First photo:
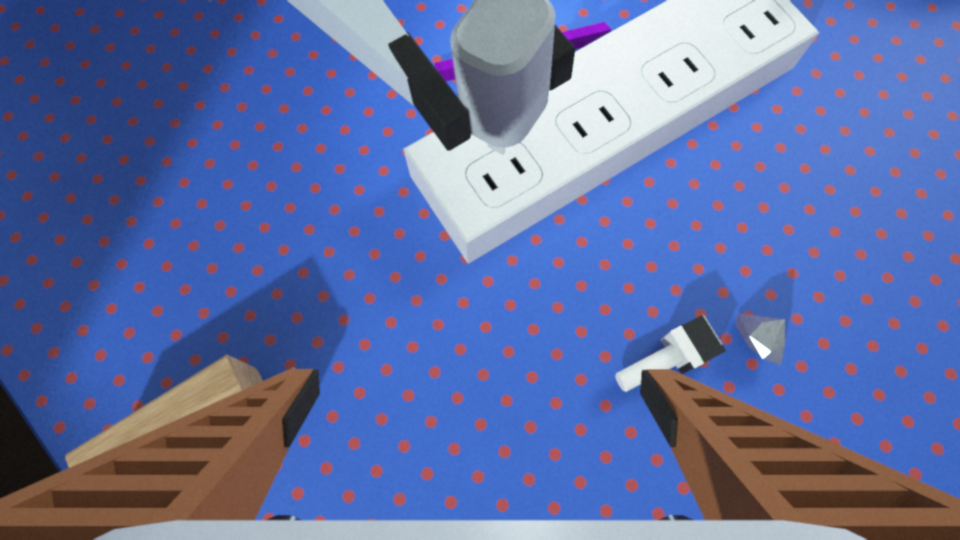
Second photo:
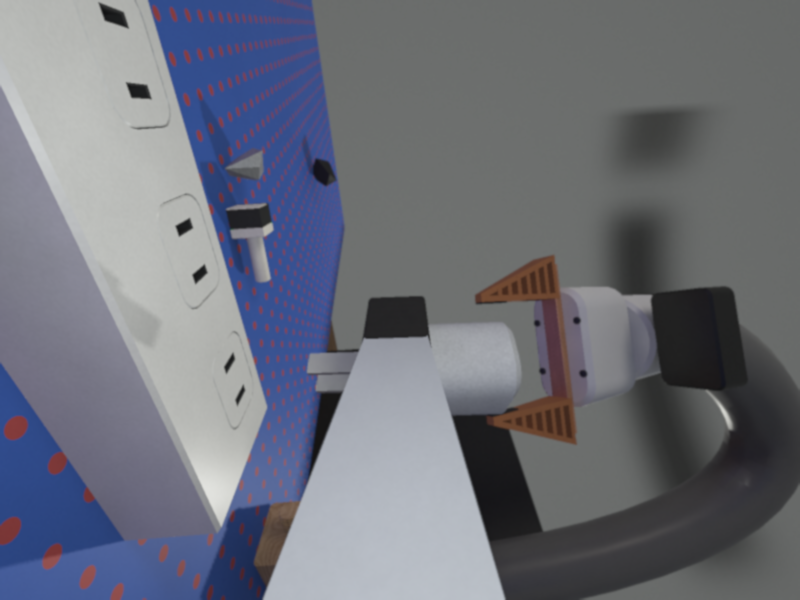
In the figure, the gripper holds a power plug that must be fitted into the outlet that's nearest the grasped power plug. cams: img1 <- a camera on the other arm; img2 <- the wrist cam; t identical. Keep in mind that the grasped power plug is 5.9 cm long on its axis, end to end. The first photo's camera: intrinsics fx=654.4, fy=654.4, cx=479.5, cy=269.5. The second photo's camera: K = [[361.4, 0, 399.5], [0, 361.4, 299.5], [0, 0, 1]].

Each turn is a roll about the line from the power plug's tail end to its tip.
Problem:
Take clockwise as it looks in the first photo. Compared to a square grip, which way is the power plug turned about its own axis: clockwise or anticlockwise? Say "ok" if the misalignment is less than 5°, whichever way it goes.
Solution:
anticlockwise
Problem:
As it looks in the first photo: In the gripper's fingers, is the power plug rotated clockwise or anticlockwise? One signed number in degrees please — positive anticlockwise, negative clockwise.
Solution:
24.6
